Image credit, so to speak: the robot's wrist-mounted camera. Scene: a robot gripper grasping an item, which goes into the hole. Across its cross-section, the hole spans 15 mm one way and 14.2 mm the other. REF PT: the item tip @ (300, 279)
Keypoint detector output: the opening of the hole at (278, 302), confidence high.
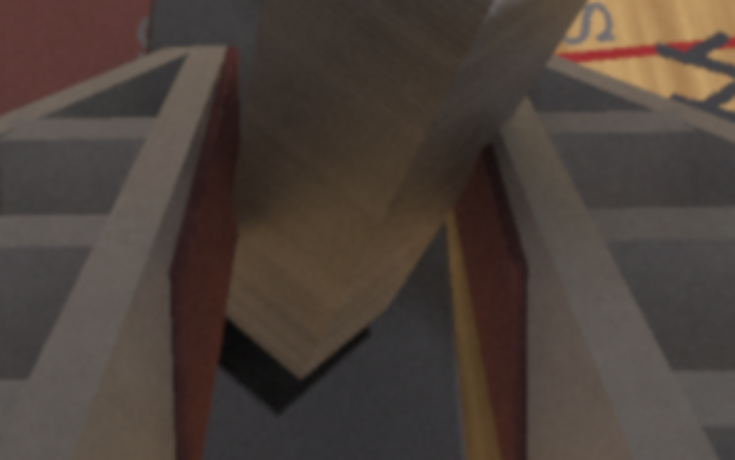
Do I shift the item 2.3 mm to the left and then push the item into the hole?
Not yet. Swing the item's upper end 8 degrees to the left and 3 degrees toward the bottom of the picture, pivoting on its bottom. Then make that move, and push it straight in.
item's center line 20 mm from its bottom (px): (332, 195)
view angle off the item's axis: 14 degrees
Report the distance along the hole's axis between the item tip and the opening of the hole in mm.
Can't tell exactly when looking along the axis: about 5 to 16 mm. A side view would settle it.
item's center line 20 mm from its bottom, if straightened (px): (288, 213)
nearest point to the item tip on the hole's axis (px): (270, 277)
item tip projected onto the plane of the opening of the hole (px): (305, 304)
